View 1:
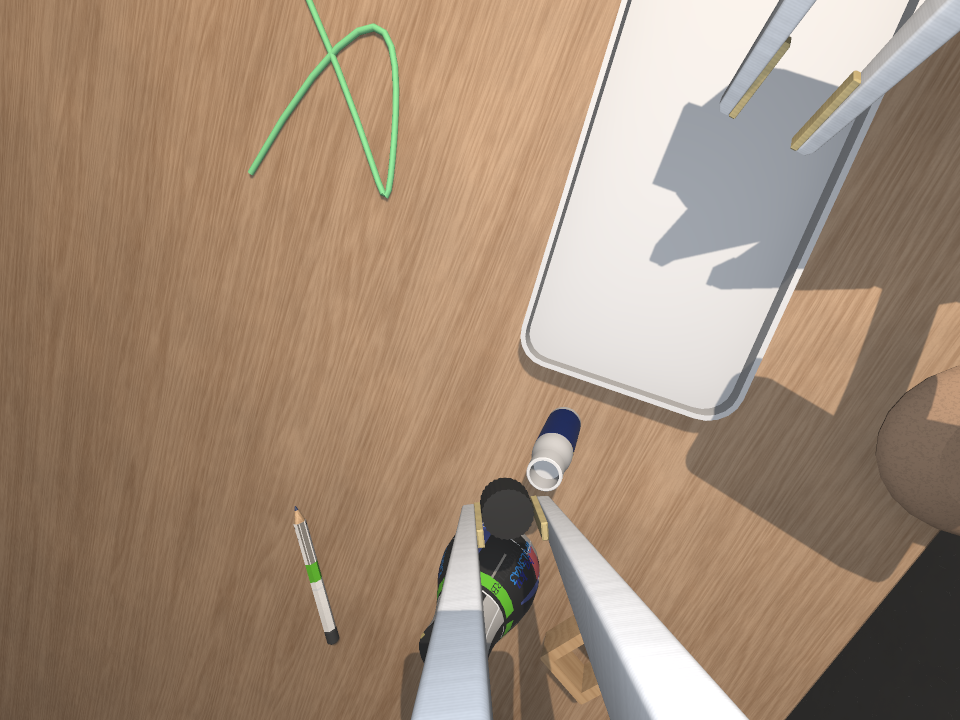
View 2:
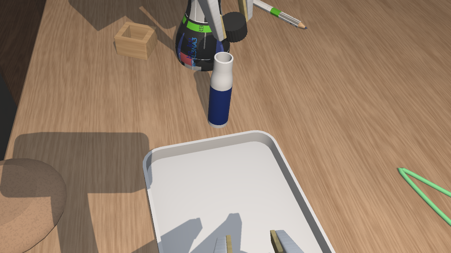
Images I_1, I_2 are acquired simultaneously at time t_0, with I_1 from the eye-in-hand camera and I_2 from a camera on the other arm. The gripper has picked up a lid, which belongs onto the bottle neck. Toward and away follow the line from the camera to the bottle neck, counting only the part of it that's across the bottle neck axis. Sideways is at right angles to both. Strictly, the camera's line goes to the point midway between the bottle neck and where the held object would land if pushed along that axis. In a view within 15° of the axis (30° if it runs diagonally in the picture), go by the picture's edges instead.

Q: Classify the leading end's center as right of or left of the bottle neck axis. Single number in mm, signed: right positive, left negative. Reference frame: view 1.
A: -10

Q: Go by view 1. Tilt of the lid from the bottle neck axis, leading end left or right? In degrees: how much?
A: Left, 17°

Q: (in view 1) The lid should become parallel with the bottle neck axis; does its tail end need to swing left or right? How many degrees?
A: Left, 17°

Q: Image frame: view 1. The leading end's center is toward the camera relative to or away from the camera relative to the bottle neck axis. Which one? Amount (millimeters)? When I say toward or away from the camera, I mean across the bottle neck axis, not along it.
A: Away, 11 mm

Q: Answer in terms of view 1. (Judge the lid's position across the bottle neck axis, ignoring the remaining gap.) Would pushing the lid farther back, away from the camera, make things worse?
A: Yes

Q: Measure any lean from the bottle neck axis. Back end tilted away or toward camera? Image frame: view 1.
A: toward

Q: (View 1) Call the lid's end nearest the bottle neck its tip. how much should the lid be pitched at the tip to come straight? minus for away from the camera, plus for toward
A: +11°
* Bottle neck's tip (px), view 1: (544, 474)
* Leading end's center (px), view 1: (504, 501)
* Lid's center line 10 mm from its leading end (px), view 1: (507, 512)
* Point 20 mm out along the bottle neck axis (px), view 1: (535, 496)
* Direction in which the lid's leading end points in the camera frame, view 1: [-0.04, -0.12, 0.99]
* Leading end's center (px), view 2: (234, 32)
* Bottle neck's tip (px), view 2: (223, 57)
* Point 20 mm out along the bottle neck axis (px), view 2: (226, 34)
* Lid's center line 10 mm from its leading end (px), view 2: (232, 23)
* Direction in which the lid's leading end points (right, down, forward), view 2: [0.16, 0.47, 0.87]
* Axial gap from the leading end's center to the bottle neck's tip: 14 mm
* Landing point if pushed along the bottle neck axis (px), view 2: (232, 48)
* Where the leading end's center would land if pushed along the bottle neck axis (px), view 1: (512, 485)
